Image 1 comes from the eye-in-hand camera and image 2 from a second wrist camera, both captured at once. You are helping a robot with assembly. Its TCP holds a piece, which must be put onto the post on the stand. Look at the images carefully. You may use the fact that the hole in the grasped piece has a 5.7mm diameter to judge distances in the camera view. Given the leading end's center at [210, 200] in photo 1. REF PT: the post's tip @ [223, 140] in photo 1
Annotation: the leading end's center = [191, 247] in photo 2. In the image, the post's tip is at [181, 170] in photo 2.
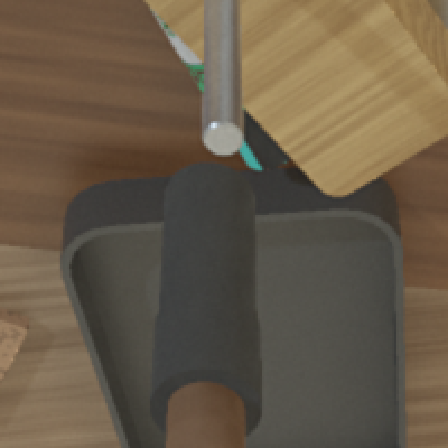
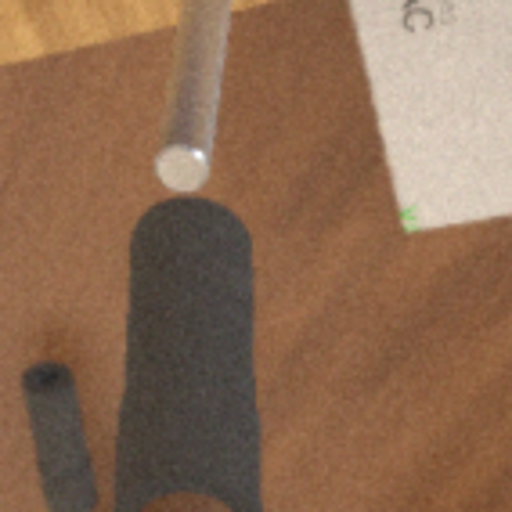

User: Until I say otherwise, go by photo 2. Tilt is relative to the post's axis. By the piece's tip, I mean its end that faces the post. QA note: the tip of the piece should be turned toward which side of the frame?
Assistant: Right

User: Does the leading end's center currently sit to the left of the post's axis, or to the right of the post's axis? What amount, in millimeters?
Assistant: right, 2.0 mm

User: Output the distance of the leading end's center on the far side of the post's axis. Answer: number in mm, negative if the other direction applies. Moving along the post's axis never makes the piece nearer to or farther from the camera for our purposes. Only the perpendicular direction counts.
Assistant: -1.3

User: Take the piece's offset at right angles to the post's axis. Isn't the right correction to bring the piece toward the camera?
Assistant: No
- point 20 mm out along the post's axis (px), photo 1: [223, 251]
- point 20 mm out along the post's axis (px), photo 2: [161, 302]
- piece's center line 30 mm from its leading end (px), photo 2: [188, 479]
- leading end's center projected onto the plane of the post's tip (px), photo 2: [203, 164]
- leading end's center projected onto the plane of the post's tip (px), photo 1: [210, 129]

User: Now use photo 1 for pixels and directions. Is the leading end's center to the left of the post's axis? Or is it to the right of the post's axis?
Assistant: left

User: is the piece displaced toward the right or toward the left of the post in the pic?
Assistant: toward the left

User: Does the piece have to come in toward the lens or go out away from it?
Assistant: out

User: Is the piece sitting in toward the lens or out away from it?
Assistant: in

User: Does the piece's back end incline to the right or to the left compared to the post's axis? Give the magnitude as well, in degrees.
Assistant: left, 1 degree

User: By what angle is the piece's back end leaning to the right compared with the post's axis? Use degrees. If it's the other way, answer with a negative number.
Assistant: -1
